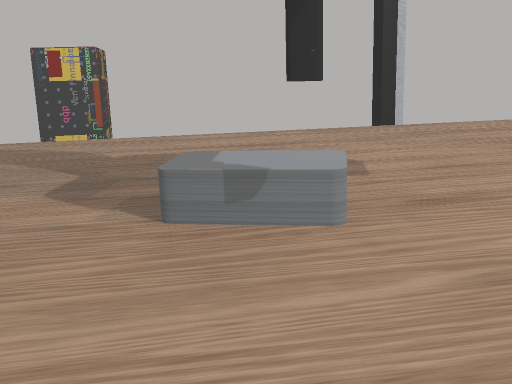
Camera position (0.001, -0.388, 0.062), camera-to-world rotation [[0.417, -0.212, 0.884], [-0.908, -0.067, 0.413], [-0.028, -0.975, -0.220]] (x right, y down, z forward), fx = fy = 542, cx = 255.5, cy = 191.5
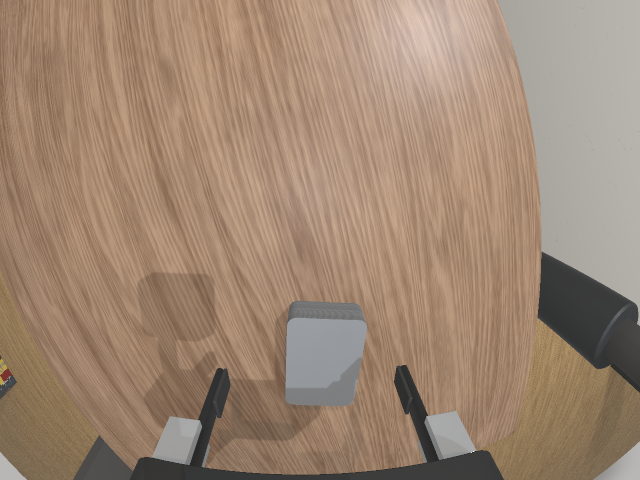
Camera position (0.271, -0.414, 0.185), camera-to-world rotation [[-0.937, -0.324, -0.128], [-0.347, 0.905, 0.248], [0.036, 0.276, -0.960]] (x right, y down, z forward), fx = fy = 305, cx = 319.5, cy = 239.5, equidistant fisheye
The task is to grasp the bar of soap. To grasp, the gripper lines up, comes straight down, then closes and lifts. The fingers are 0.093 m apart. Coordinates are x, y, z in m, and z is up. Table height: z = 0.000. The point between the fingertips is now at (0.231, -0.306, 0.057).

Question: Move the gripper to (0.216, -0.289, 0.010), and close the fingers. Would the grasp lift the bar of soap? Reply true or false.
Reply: true

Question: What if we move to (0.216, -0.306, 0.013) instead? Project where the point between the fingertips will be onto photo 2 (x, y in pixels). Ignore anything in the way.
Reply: (331, 340)

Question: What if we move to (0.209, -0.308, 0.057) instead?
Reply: (349, 384)

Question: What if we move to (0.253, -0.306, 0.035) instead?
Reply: (276, 344)

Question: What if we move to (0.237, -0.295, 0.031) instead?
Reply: (297, 359)
